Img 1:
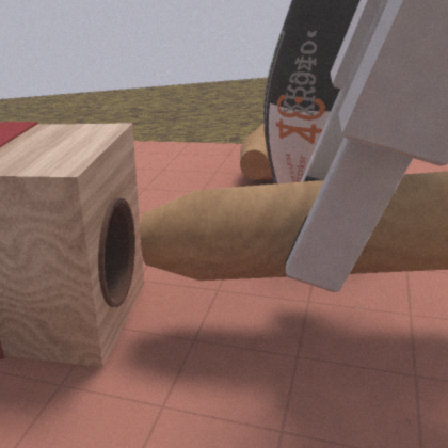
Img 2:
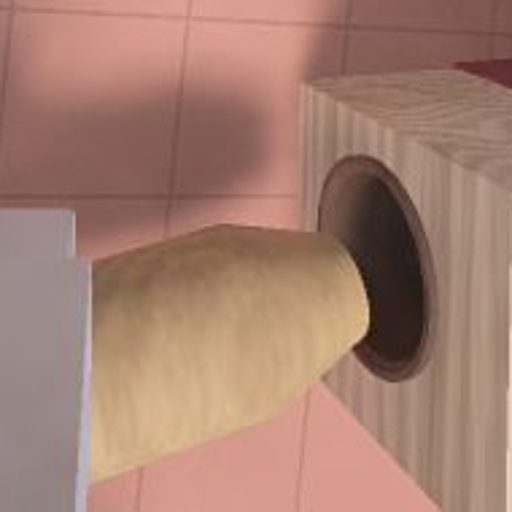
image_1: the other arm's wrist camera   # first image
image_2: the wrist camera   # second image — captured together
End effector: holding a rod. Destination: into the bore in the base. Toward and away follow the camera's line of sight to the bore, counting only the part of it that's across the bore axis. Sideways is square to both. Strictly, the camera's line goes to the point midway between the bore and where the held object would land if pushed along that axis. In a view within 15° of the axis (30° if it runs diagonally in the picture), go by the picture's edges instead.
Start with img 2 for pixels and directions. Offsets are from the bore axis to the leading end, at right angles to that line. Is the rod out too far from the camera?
No

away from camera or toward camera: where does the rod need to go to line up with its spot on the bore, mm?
away from camera, 5.3 mm

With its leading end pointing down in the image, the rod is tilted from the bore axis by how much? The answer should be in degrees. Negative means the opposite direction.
-8

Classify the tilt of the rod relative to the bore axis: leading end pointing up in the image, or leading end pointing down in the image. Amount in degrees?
8 deg up
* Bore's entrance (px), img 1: (120, 253)
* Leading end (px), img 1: (144, 239)
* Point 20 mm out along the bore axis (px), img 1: (177, 256)
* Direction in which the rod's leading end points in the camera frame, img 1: [-0.98, 0.04, 0.18]
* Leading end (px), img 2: (339, 285)
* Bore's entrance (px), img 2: (367, 265)
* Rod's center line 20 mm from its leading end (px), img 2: (233, 320)
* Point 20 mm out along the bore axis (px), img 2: (264, 279)
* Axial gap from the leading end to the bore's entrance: 8.9 mm
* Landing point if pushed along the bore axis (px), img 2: (385, 278)
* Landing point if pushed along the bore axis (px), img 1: (119, 238)

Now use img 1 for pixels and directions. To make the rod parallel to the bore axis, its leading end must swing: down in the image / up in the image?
Up
